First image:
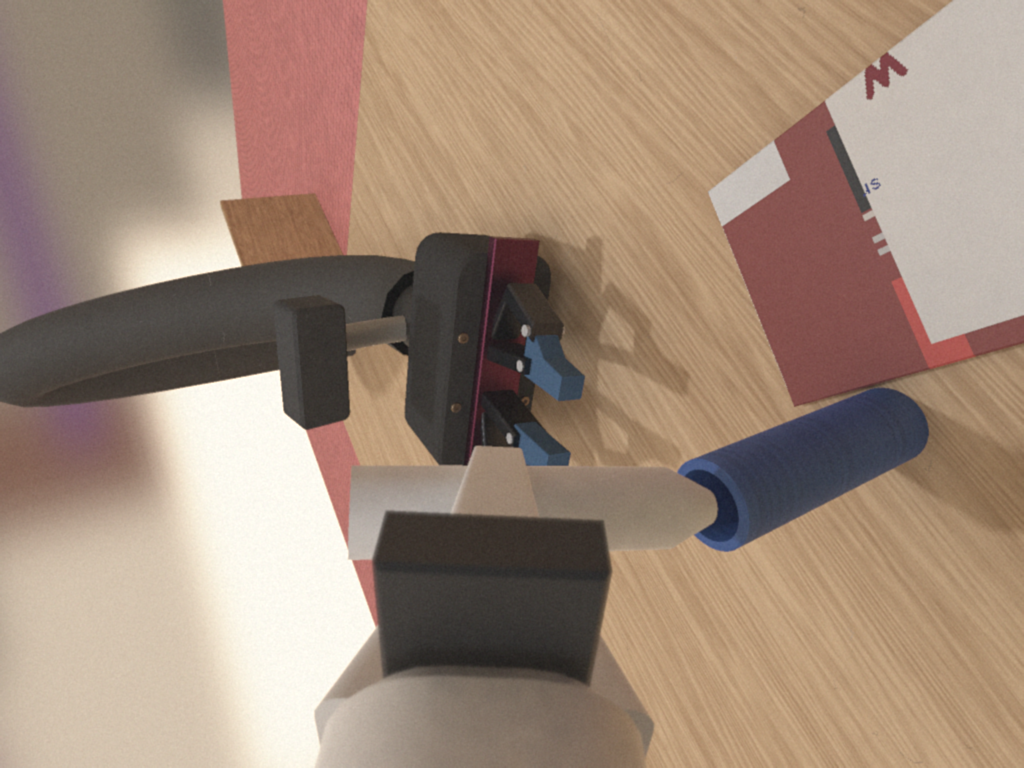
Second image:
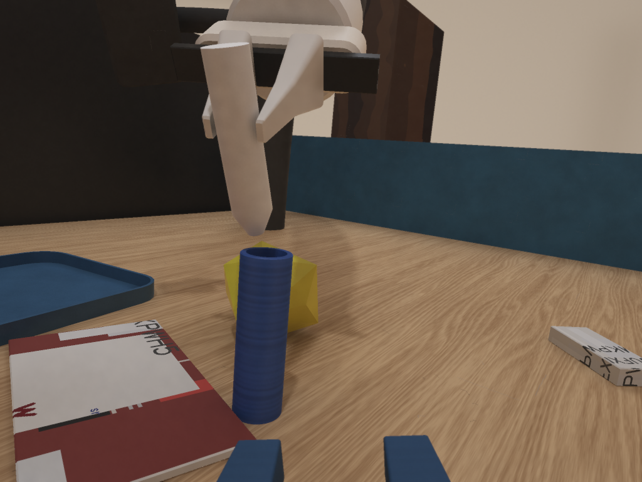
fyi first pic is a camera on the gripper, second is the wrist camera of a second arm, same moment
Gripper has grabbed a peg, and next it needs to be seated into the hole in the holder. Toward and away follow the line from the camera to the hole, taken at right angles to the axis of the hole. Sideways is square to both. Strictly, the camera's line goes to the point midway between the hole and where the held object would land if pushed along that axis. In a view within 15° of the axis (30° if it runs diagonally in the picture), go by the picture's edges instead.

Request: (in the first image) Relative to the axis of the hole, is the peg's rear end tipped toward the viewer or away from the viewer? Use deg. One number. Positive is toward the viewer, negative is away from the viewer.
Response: -6
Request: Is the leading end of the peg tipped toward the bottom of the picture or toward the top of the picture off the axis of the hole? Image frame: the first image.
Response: down
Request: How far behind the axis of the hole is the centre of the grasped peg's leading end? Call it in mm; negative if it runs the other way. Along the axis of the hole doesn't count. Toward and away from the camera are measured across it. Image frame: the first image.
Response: -8
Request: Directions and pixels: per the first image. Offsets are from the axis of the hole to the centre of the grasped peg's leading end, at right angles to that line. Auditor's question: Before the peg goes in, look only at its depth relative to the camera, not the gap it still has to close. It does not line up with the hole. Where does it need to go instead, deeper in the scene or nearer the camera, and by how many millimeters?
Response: Deeper in the scene, 8 mm
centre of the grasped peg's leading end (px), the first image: (707, 506)
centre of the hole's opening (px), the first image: (708, 505)
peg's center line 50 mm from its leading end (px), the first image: (477, 510)
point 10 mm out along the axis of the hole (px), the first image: (676, 519)
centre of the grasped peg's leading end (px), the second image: (255, 232)
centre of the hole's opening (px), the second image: (266, 252)
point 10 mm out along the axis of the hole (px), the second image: (268, 229)
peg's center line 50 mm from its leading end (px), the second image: (236, 114)
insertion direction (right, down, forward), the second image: [-0.08, 0.98, 0.18]
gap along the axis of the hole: 7 mm
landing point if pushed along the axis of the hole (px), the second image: (254, 248)
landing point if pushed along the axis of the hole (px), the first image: (730, 496)
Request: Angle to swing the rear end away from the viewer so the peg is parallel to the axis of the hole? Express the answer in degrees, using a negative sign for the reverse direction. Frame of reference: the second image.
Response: 18
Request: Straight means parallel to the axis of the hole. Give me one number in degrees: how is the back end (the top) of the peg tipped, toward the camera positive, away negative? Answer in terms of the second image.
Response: +18°
